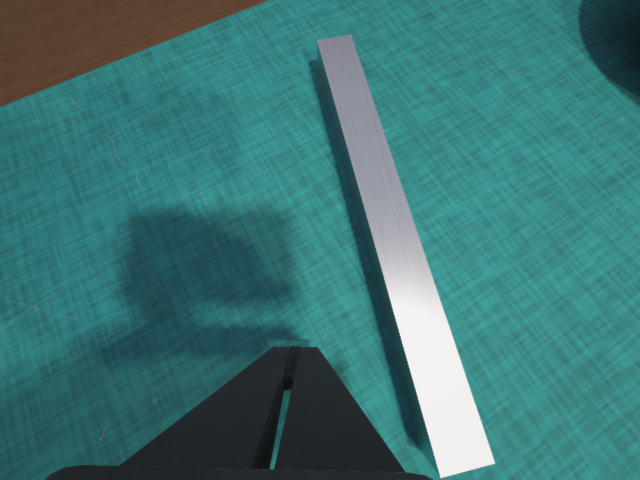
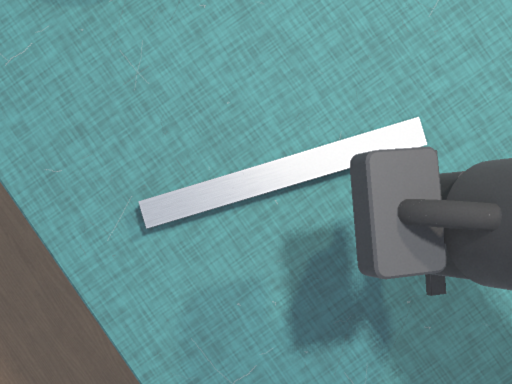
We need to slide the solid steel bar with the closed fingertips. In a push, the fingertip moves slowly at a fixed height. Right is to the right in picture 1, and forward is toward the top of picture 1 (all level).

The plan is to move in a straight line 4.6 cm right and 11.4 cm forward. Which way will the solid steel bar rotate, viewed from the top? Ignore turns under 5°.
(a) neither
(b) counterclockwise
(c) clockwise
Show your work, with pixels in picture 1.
The push goes from (295, 350) to (384, 127).
In picture 1, it goes mostly up.
The center of mass is at (380, 209).
The push's line passes left of the center of mass.
Pushing up, left of the center of mass, turns it clockwise.
Answer: c

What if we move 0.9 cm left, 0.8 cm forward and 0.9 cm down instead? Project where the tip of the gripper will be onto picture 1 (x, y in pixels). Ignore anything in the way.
(278, 330)

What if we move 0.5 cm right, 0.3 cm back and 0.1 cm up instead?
(307, 357)

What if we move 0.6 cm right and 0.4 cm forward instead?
(309, 340)

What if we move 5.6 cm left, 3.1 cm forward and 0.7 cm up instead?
(166, 277)

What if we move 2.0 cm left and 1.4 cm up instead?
(239, 356)
